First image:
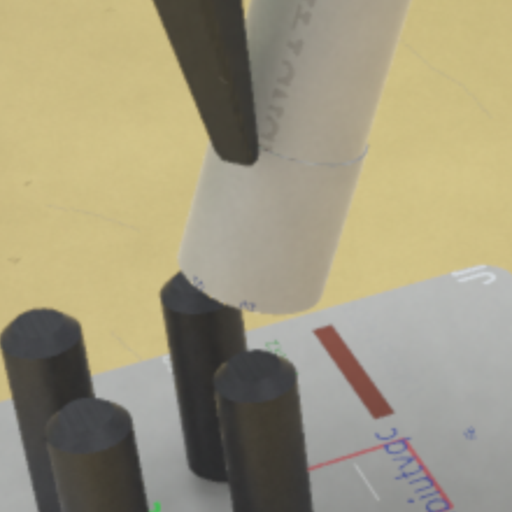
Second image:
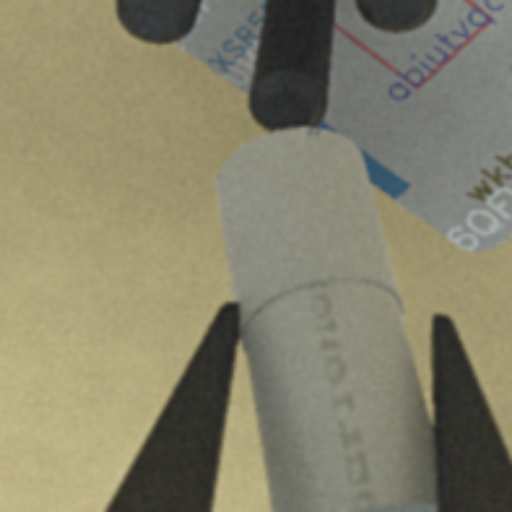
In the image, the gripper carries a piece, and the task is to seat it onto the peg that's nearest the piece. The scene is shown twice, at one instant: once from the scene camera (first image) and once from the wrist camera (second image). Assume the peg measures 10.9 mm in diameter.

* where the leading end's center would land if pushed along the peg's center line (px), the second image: (297, 114)
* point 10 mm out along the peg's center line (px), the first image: (245, 302)
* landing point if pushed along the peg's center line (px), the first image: (261, 359)
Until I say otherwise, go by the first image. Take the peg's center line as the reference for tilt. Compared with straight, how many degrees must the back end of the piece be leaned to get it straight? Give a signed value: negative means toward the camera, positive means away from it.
-3°
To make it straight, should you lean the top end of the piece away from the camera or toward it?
toward
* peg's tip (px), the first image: (253, 365)
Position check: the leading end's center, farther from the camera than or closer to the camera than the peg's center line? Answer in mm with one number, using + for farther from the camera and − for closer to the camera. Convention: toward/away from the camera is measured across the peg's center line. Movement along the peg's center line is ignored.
1.0
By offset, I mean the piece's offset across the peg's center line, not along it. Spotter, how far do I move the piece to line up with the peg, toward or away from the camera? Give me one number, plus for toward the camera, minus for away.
+1.0 mm
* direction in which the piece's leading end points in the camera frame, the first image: [-0.34, 0.80, 0.49]
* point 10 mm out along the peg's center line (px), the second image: (280, 156)
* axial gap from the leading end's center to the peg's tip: 13.3 mm
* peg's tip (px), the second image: (286, 112)
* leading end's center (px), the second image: (289, 175)
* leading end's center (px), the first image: (250, 275)
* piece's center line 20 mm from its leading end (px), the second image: (320, 315)
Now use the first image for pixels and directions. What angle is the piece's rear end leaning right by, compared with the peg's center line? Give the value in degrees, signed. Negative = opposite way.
20
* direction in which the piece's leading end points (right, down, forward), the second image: [-0.21, -0.67, 0.71]
